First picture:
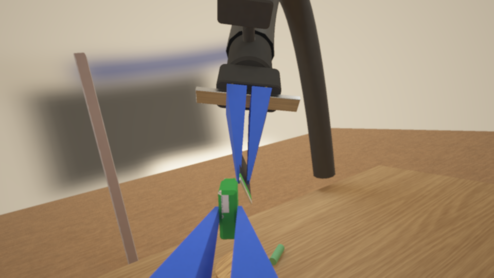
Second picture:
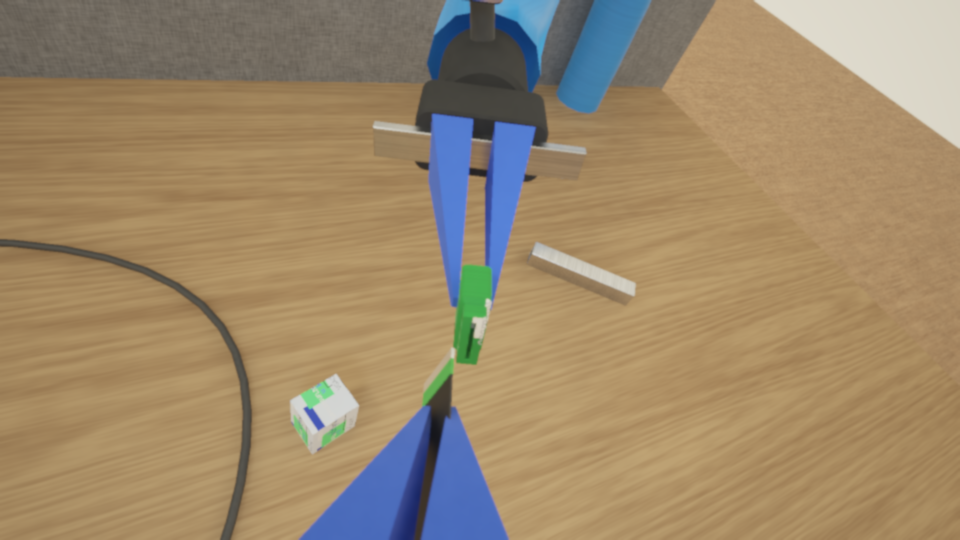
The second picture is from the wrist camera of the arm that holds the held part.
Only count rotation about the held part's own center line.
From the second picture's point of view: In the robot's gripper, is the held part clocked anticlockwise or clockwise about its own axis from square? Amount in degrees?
Clockwise, 28 degrees
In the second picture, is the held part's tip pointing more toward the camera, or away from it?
Away
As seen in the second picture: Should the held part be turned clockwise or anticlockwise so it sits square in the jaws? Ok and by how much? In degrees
Anticlockwise, 28 degrees
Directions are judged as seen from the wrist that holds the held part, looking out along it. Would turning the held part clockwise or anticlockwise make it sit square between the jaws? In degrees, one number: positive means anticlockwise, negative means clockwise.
28
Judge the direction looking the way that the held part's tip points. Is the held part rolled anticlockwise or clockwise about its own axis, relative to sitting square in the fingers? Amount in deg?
Clockwise, 28 degrees
